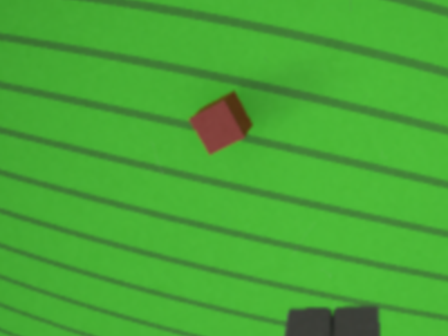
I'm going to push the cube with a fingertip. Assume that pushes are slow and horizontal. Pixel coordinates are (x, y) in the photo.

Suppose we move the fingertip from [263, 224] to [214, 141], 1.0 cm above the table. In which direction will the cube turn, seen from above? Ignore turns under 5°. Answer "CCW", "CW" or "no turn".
CW

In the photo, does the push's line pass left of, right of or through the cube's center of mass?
Left of it

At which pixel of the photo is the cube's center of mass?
[221, 122]

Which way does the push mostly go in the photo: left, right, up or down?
up
